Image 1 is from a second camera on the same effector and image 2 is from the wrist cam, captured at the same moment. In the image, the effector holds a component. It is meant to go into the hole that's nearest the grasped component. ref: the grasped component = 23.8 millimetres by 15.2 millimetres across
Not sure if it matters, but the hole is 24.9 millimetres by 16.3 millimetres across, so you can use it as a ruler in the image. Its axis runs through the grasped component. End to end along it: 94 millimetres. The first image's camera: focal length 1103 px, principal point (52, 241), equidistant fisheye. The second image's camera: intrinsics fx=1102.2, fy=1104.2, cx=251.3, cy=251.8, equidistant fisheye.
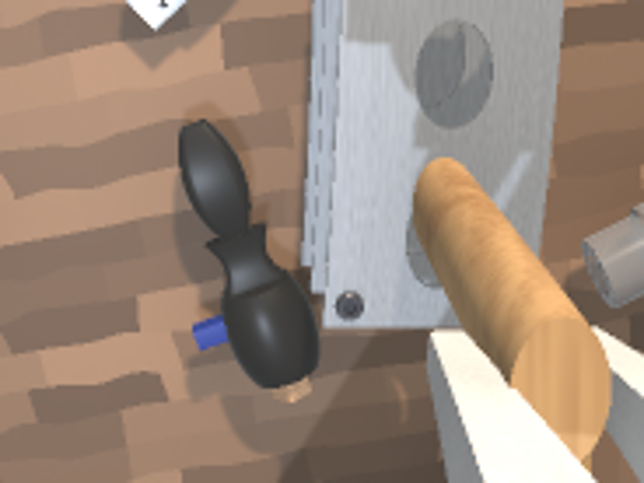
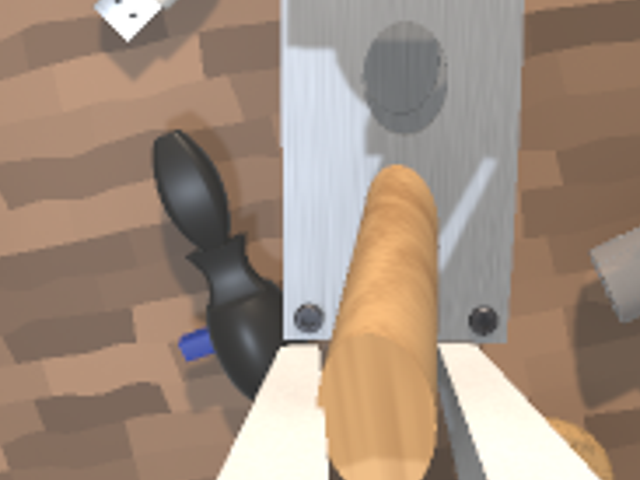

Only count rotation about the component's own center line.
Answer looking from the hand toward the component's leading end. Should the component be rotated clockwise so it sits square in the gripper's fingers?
Yes
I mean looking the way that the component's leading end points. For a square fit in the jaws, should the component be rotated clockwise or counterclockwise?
Clockwise
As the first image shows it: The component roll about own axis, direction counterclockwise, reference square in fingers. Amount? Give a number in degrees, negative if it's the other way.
9
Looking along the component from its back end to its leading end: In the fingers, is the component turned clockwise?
No
